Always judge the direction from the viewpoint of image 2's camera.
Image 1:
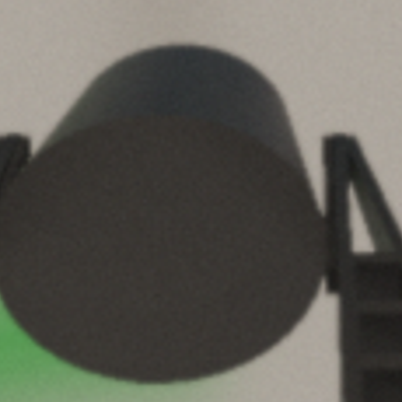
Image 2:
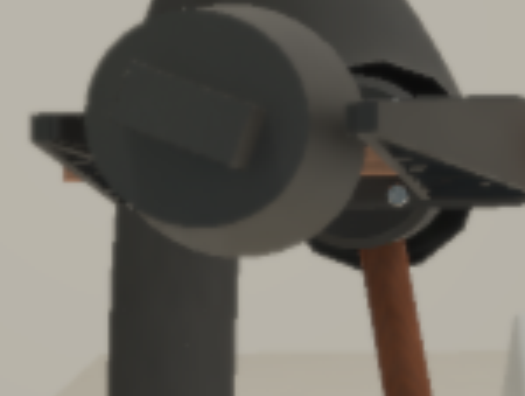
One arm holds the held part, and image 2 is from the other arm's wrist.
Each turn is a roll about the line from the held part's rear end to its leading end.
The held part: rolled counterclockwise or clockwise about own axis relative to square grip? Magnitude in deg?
clockwise, 21°
